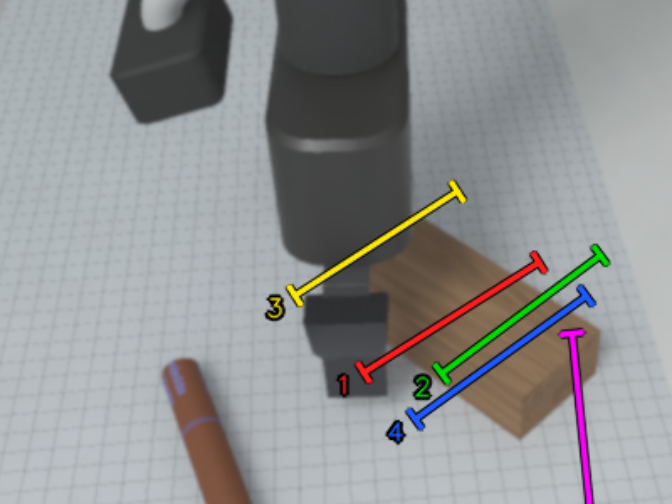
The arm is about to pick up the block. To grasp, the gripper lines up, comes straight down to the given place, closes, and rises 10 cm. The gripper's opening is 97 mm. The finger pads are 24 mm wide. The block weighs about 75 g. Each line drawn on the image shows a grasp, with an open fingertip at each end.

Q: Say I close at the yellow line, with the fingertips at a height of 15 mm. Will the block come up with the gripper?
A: No
